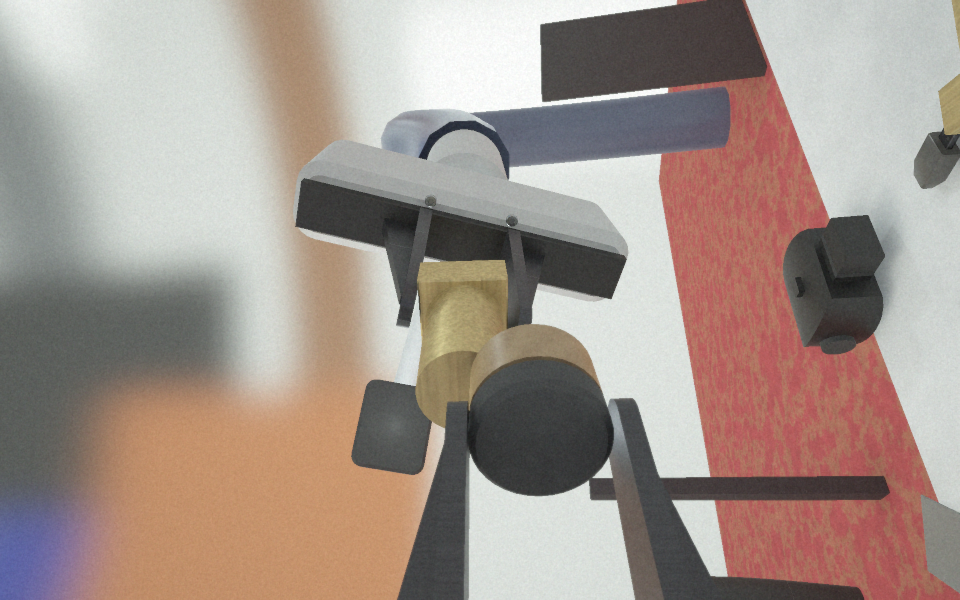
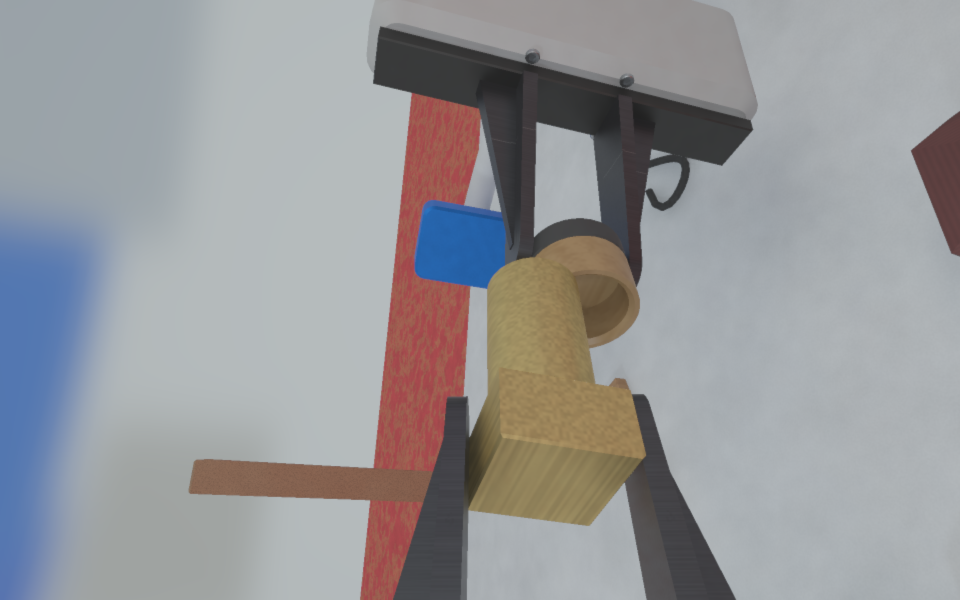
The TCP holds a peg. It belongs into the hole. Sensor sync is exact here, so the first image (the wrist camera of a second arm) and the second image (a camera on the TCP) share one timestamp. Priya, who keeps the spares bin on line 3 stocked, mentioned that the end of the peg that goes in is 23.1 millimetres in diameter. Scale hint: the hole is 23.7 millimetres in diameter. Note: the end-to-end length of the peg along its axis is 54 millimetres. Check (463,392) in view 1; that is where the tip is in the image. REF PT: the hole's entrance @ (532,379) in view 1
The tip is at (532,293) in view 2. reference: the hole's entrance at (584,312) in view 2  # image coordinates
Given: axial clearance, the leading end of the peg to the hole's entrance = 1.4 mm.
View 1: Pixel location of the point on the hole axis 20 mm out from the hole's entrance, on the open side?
(526,338)
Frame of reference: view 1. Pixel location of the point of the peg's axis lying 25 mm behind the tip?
(463,341)
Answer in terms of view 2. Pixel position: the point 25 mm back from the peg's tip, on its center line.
(539,368)
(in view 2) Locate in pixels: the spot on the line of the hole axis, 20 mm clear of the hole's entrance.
(597,369)
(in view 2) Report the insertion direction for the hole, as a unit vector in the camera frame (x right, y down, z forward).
[-0.02, -0.67, 0.74]
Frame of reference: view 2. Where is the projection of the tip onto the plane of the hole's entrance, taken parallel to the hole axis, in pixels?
(531,289)
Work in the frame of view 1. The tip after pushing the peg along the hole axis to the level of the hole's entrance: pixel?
(463,395)
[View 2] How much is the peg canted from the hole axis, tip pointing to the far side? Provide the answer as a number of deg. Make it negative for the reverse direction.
0
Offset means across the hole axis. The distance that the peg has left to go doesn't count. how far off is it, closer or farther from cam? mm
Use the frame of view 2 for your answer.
closer, 11.2 mm
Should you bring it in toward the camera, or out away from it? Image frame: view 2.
Out away from it
